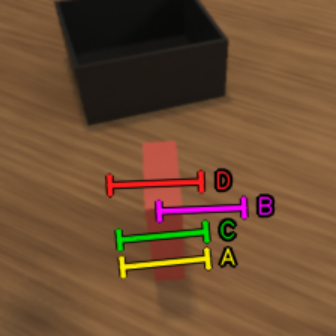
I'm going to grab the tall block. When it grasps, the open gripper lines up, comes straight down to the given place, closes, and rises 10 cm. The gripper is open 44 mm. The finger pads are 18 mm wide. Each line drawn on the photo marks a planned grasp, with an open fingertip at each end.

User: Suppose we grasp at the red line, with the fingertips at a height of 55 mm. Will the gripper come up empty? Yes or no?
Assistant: No
